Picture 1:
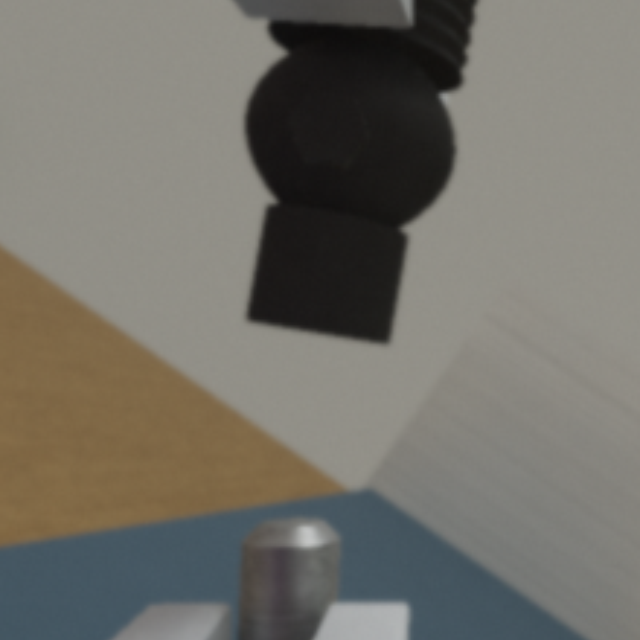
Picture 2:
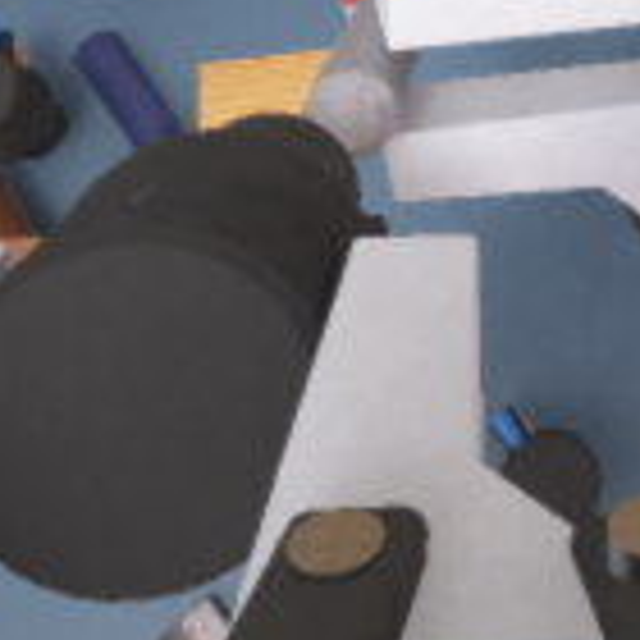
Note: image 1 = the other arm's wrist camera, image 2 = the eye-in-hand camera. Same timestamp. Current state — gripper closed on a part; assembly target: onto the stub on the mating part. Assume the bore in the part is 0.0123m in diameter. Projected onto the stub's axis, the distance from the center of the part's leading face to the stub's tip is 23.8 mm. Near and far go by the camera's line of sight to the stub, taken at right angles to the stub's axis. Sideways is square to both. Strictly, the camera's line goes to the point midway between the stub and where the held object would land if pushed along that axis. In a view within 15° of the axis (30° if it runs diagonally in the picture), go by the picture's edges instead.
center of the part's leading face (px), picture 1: (319, 333)
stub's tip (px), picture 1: (292, 522)
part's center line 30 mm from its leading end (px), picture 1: (359, 108)
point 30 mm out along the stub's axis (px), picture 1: (303, 282)
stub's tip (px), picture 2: (347, 121)
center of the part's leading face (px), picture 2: (269, 198)
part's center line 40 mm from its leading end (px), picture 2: (169, 361)
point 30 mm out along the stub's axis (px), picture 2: (298, 235)
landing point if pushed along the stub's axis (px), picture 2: (312, 113)
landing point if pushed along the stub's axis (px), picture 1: (311, 518)

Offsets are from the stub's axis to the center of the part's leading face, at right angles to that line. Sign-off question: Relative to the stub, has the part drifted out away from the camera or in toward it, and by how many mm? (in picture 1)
Out away from the camera, 3.6 mm

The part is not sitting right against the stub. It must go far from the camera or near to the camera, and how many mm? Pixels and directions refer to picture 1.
Near to the camera, by 3.6 mm.

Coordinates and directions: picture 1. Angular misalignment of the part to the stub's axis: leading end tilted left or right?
left

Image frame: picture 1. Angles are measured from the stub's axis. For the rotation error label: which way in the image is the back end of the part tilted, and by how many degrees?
Right, 7°

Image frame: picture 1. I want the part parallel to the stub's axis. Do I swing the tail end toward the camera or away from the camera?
away

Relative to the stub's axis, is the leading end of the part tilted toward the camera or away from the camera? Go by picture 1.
away
